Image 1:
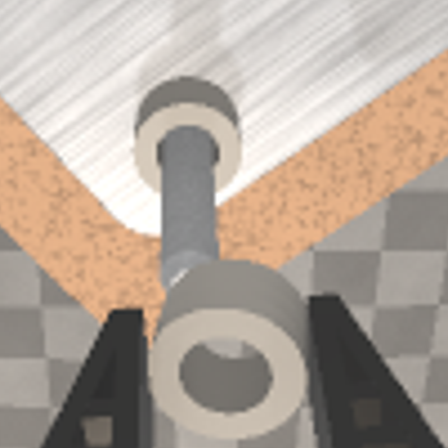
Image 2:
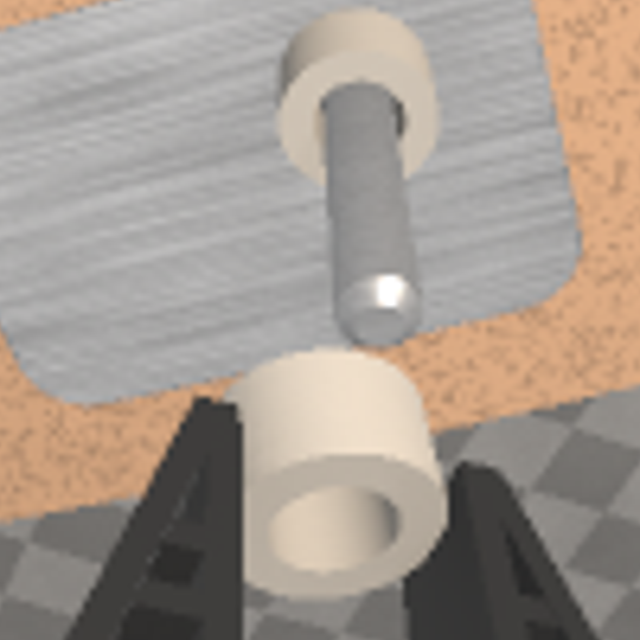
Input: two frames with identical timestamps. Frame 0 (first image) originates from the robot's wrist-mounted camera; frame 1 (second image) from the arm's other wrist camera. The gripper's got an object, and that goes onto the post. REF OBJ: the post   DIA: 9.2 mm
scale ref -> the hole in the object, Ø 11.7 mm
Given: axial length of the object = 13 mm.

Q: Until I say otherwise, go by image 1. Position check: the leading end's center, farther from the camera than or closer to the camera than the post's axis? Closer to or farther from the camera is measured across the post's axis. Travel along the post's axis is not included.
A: closer
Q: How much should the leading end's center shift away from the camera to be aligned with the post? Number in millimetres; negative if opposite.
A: +3.2
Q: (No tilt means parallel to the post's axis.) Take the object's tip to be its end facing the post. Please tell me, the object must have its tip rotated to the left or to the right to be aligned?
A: To the left.
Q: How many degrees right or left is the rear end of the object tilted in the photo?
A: 8° left.
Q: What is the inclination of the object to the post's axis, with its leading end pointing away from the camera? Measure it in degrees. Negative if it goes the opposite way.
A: +4
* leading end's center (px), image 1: (235,322)
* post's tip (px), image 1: (190,284)
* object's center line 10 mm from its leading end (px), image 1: (227,364)
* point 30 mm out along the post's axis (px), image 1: (193,420)
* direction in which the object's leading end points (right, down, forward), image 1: [0.11, -0.37, 0.92]
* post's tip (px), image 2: (380,325)
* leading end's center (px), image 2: (315,425)
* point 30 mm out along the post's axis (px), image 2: (401,536)
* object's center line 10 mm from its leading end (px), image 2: (330,507)
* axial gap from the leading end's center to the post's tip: 14.2 mm
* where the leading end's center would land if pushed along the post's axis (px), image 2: (312,333)
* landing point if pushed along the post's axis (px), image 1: (230,264)
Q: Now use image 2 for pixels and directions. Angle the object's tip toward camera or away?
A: away
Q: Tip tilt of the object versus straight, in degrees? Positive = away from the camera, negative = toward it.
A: -7°
